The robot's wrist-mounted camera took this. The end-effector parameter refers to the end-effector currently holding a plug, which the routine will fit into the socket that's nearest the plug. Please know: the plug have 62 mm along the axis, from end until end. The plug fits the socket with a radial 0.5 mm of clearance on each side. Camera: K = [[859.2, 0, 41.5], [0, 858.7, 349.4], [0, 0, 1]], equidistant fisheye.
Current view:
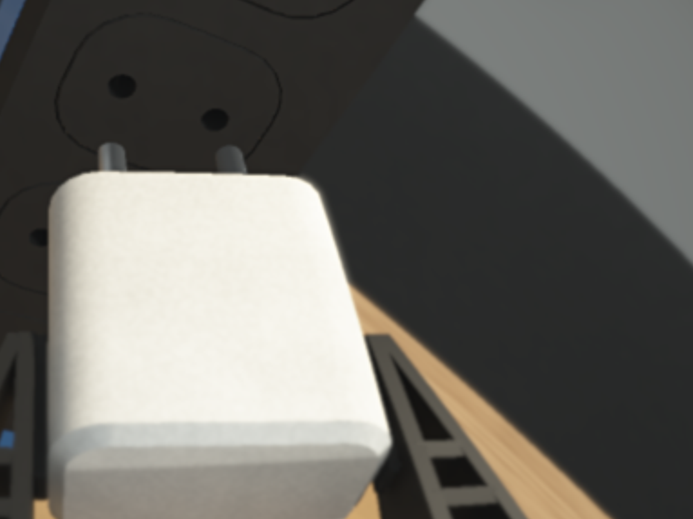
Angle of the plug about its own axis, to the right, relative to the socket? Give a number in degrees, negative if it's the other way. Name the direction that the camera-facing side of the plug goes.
-21
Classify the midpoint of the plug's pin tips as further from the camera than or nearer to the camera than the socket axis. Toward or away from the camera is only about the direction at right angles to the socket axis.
nearer
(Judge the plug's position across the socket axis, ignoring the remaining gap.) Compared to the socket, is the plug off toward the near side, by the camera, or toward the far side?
Toward the near side, 4.9 mm.
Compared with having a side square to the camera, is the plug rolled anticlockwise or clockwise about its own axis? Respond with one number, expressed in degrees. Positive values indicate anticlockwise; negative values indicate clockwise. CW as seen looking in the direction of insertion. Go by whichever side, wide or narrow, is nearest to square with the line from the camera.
-13
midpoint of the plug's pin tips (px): [169, 152]
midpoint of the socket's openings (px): [169, 103]
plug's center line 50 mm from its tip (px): [207, 409]
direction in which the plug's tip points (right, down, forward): [0.01, -0.77, 0.63]
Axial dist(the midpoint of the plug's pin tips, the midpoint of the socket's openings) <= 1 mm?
no
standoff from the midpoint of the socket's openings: 20.7 mm
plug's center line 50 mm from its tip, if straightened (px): [207, 410]
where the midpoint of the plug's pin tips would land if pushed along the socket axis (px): [157, 82]
